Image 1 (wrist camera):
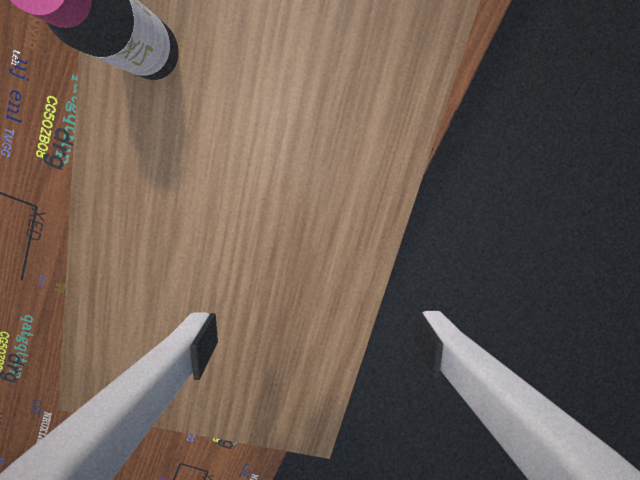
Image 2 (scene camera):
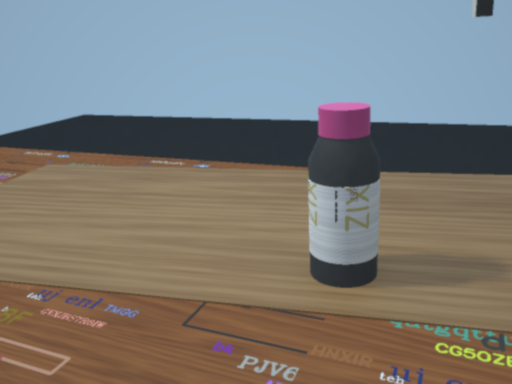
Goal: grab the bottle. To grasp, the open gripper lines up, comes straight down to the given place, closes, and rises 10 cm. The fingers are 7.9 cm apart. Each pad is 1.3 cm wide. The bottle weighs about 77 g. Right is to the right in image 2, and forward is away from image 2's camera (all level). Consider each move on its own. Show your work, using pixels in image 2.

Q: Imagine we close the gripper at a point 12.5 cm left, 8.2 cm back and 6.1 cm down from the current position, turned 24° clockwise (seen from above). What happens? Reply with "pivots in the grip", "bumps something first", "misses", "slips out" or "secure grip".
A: Open fingertips: (338, 142) and (370, 117)
Their height above the table: 8.1 cm
Way in: a finger hits the bottle at (348, 109).
Answer: bumps something first

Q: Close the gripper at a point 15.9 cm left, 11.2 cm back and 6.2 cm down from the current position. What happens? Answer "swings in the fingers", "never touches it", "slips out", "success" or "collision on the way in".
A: Open fingertips: (313, 161) and (301, 129)
Their height above the table: 8.0 cm
Way in: clear.
The fingers overlap it by 1.4 cm from their tips.
They meet a corner or a slope.
That's too steep for friction to hold.
Answer: slips out
